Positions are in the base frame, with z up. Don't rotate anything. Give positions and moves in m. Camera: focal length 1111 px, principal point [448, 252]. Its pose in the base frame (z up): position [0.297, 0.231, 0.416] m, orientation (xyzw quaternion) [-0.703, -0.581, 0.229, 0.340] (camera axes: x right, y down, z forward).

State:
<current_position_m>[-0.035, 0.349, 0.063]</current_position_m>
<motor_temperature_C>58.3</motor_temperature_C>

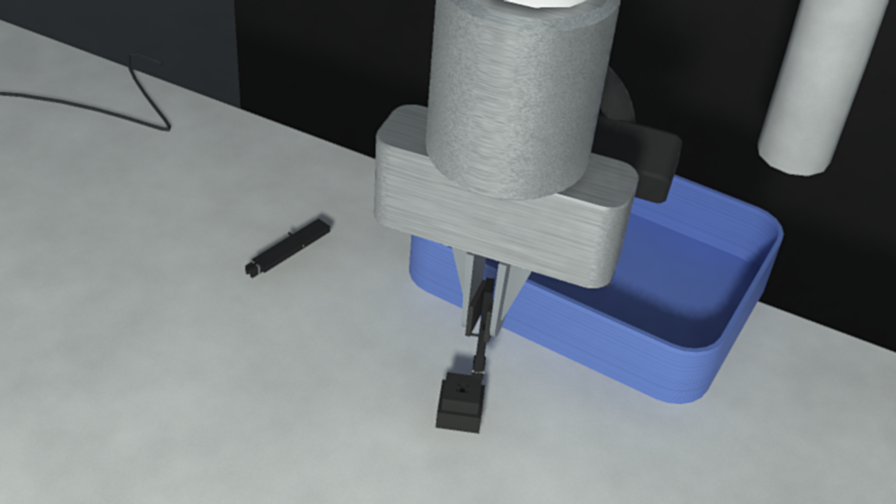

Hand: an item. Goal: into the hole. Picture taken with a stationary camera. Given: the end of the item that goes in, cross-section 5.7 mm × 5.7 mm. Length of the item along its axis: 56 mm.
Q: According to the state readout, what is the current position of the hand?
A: [-0.035, 0.349, 0.063]

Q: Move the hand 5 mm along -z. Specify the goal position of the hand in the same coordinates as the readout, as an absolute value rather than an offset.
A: [-0.035, 0.349, 0.058]
